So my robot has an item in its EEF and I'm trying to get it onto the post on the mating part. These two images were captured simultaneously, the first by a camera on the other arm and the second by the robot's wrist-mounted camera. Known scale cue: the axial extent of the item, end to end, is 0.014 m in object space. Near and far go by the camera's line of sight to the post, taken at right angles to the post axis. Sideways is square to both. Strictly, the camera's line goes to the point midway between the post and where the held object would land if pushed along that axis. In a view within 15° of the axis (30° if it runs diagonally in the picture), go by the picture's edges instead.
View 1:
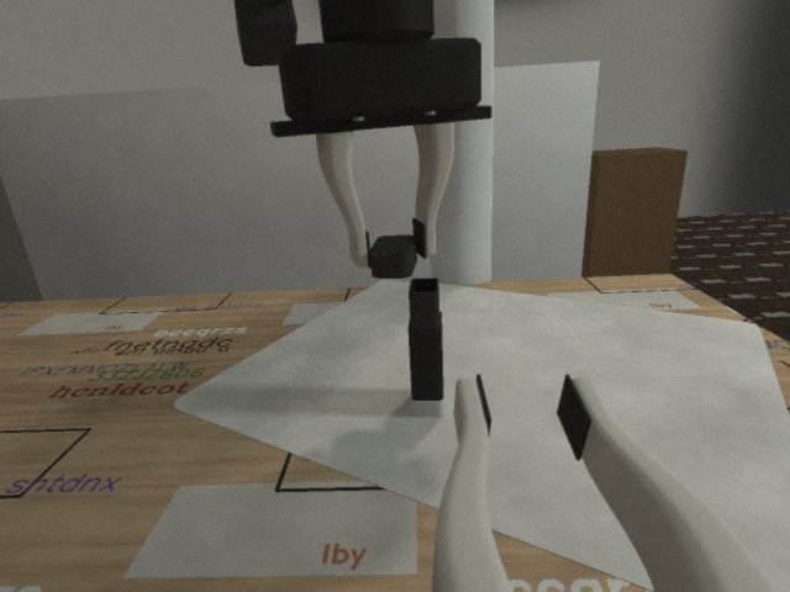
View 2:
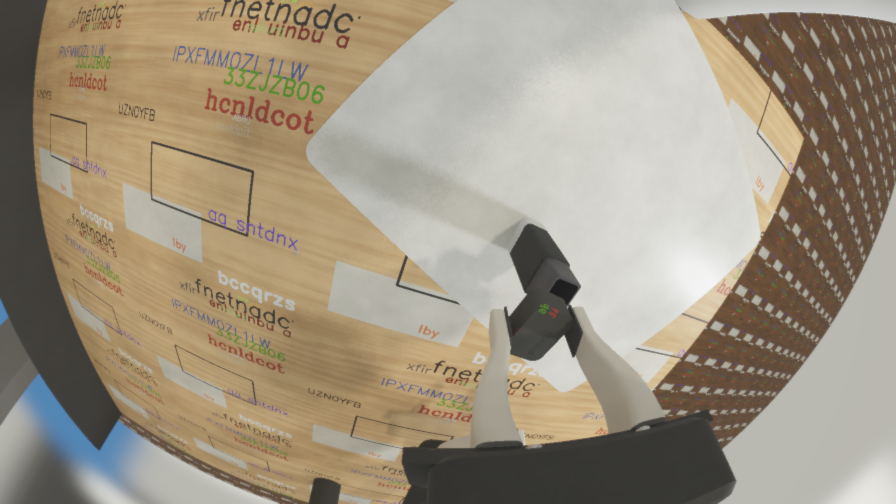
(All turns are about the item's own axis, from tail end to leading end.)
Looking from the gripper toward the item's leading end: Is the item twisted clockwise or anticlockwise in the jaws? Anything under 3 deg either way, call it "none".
clockwise
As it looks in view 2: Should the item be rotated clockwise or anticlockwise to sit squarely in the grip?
anticlockwise
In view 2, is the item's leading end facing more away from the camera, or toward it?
away
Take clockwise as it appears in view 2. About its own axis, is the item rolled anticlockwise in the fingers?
no
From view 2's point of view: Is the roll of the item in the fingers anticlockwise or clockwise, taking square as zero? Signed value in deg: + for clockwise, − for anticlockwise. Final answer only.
28
